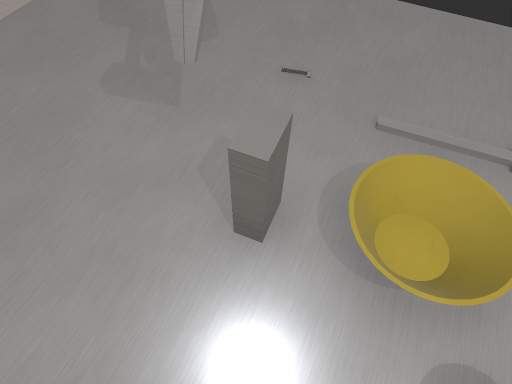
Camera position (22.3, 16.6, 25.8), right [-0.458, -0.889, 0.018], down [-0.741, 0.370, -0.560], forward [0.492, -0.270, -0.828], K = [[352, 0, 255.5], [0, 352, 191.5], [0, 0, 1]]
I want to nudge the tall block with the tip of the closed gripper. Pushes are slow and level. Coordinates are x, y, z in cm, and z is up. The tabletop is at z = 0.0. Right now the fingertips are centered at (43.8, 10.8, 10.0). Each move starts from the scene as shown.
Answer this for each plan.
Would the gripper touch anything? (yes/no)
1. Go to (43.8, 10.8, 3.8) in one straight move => no
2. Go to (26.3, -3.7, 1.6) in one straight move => yes
